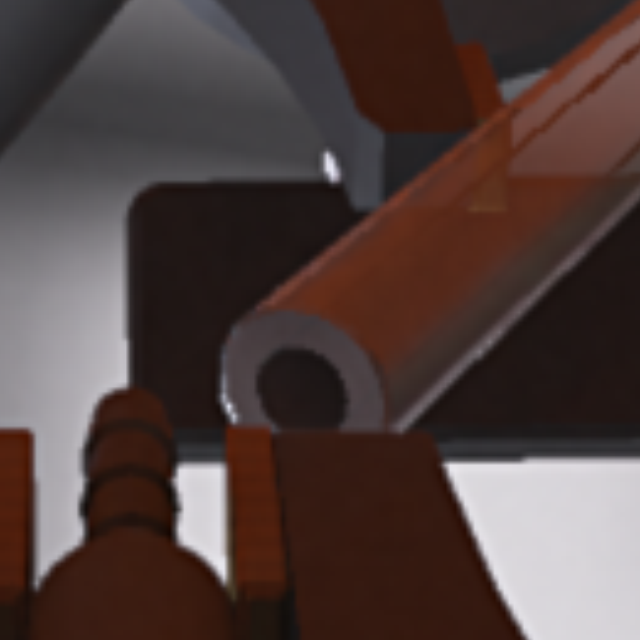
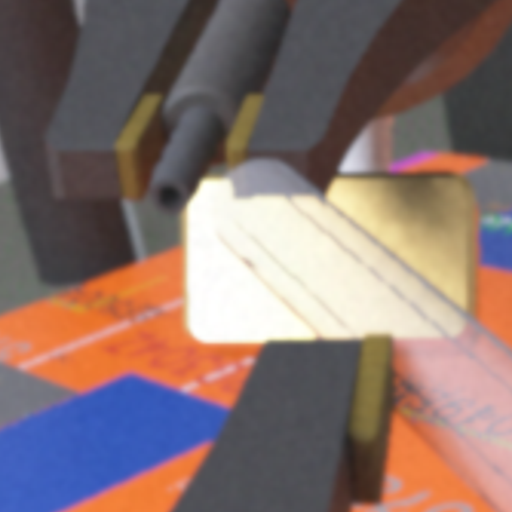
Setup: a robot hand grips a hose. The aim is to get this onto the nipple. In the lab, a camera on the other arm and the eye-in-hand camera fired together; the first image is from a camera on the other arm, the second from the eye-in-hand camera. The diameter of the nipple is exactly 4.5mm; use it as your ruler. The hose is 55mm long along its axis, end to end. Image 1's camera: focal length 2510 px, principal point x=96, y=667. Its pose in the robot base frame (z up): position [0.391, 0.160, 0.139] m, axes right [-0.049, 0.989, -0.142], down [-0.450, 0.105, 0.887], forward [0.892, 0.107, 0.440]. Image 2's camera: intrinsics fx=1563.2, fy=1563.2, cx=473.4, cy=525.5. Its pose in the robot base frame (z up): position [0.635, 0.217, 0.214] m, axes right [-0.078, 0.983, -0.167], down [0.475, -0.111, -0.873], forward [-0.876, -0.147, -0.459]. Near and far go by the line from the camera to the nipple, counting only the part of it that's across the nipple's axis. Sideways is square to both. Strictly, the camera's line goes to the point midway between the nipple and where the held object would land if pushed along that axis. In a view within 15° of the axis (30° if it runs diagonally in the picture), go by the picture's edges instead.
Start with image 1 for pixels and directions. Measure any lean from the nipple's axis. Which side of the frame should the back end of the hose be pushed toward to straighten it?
Left
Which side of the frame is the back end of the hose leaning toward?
Right
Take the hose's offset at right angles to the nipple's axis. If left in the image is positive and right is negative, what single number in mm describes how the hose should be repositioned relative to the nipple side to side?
+8.2 mm
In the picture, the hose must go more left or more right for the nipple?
More left
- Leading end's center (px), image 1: x=301, y=394
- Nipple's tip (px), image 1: x=128, y=420
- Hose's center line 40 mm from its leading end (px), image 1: x=608, y=121
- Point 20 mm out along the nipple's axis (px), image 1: x=126, y=250
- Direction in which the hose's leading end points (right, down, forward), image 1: [-0.51, 0.48, -0.71]
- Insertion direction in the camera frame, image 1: [0.00, 0.54, -0.84]
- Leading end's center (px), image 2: x=257, y=208
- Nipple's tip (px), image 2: x=169, y=197
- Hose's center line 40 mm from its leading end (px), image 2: x=479, y=406
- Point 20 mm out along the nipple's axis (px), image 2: x=123, y=295
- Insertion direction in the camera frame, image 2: [0.02, -0.56, 0.83]
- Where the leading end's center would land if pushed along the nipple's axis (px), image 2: x=261, y=198
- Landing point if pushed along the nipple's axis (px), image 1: x=305, y=416
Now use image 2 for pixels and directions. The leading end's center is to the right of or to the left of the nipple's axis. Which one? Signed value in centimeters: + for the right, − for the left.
0.74
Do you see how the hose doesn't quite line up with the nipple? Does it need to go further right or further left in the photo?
It needs to go further left.
